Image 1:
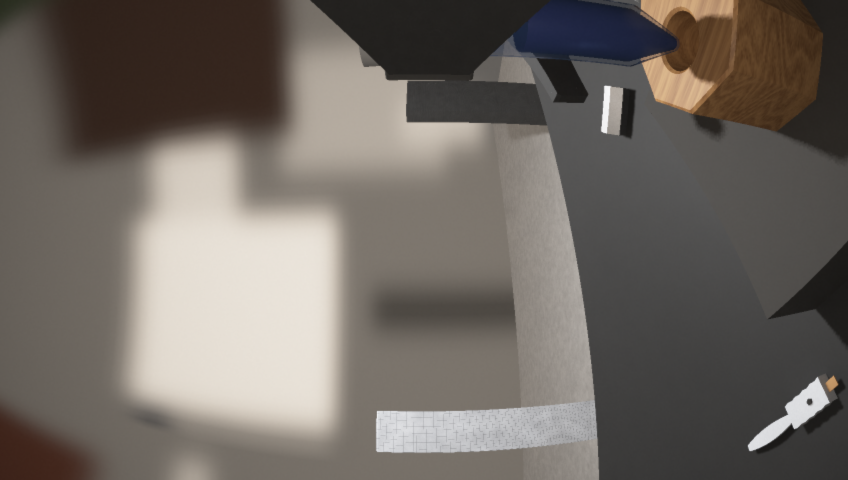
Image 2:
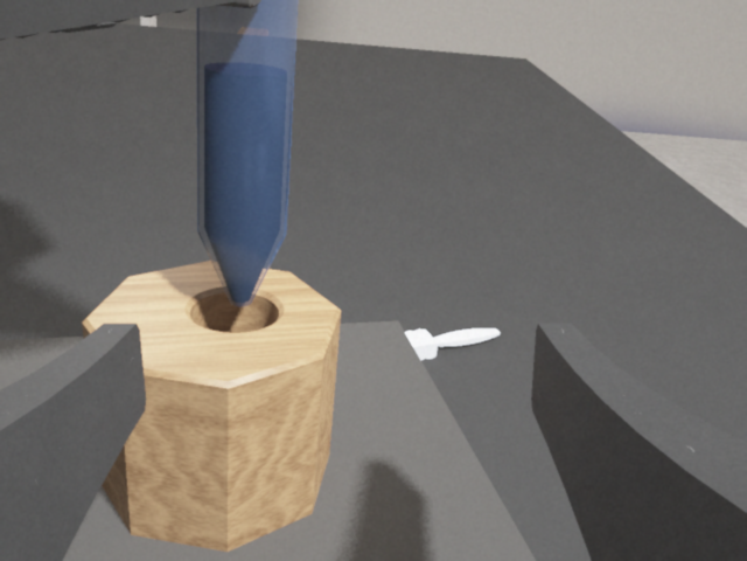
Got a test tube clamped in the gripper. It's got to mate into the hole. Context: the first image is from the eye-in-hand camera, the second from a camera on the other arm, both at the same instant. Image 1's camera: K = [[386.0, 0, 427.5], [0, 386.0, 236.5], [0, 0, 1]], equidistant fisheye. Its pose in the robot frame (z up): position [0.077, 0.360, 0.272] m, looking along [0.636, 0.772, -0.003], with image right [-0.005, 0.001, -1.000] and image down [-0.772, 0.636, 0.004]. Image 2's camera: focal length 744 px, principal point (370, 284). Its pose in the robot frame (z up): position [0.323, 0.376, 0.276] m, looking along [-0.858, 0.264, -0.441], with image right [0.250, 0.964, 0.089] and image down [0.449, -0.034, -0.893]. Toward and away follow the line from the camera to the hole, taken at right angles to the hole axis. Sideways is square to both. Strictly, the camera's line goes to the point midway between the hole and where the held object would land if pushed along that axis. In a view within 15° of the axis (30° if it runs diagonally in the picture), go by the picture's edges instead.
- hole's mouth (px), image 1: (678, 40)
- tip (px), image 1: (675, 43)
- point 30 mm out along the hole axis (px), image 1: (591, 22)
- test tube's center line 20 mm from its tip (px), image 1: (620, 33)
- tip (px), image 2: (240, 302)
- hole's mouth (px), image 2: (235, 308)
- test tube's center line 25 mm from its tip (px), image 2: (243, 192)
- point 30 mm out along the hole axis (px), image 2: (236, 177)
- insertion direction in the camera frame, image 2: [-0.09, 0.89, 0.44]
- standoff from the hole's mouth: 1.1 mm
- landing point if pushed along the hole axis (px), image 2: (240, 306)
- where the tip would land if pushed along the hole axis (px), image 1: (677, 44)

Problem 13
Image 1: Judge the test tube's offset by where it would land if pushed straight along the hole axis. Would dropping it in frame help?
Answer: No

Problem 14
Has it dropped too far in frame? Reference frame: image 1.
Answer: Yes

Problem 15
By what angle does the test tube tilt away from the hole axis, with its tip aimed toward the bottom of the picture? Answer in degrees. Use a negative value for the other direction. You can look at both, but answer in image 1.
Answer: -1

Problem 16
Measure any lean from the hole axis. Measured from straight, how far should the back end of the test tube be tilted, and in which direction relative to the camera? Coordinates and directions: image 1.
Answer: 2°, away from the camera

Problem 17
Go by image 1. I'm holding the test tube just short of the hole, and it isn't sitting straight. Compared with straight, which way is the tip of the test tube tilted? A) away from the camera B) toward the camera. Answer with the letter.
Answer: A

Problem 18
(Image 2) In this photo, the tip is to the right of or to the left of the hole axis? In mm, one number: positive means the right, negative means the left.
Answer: 1.2
